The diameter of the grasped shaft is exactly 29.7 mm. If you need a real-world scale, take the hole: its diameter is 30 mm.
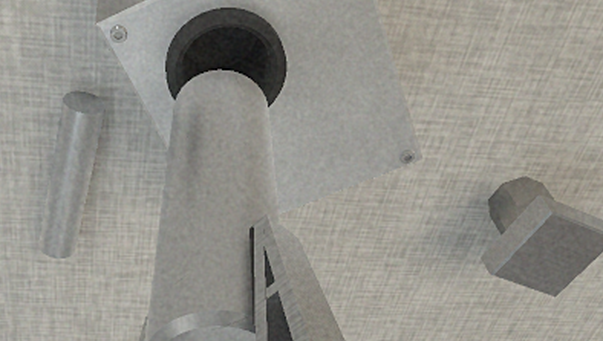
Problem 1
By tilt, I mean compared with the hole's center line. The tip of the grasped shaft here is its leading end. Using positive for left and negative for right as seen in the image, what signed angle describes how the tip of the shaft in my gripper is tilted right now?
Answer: -5°

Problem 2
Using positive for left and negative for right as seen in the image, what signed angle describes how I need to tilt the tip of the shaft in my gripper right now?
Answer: 5°

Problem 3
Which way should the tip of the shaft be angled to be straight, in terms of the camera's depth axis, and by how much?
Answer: Toward the camera, 4°

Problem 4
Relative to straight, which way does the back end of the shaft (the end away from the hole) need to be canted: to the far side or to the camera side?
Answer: Far side

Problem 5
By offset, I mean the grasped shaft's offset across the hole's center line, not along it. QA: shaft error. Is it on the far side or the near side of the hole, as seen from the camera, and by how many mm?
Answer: Far side, 3.0 mm

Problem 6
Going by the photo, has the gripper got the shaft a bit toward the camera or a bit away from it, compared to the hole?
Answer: A bit away from the camera, 3.0 mm.

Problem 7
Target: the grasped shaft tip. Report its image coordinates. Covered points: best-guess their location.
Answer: [220, 111]

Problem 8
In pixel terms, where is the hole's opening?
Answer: [226, 72]

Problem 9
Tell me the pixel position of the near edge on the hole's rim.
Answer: [218, 30]

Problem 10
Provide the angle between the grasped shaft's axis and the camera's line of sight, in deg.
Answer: 27

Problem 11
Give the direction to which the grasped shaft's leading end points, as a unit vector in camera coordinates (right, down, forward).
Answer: [0.02, -0.61, 0.79]

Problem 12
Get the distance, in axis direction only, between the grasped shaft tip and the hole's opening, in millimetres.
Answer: 18.5

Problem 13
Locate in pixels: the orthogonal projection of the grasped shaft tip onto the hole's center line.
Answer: [232, 100]

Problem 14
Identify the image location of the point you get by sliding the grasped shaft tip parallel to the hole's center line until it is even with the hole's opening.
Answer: [215, 83]
